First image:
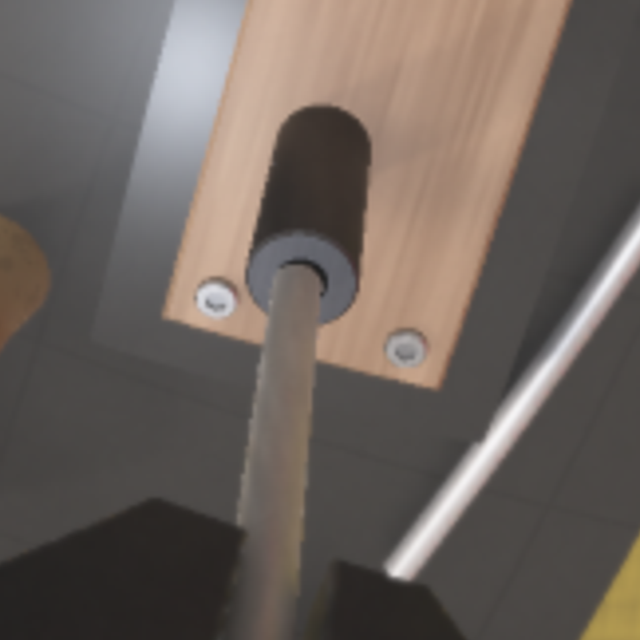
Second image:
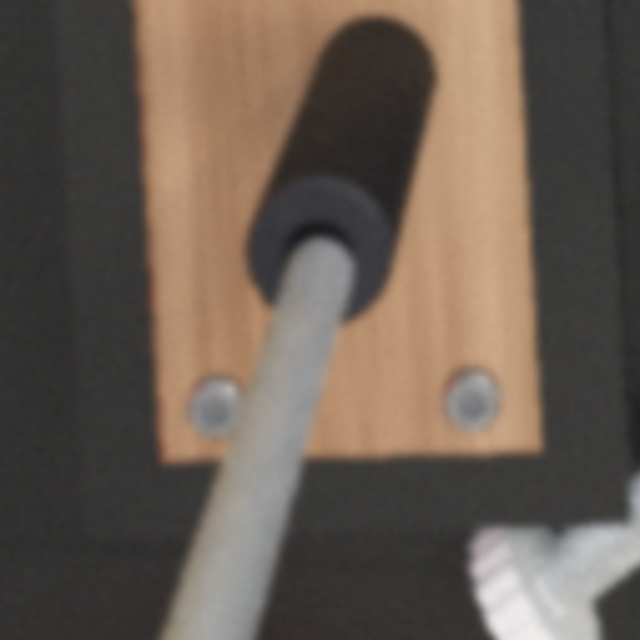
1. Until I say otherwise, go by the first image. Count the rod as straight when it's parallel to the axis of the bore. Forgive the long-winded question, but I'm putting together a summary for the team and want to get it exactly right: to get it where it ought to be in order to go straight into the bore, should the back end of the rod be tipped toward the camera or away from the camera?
Away
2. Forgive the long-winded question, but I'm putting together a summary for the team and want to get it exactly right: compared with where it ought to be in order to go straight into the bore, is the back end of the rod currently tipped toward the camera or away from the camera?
Toward
